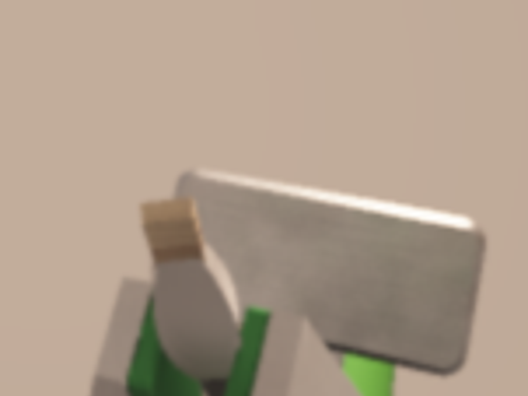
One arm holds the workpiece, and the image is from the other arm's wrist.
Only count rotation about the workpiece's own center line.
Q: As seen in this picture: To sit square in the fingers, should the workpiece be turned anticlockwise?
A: No
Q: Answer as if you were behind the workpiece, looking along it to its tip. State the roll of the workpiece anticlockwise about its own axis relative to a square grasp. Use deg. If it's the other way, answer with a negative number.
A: -19
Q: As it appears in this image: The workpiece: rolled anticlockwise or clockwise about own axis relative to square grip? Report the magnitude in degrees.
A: Anticlockwise, 19°
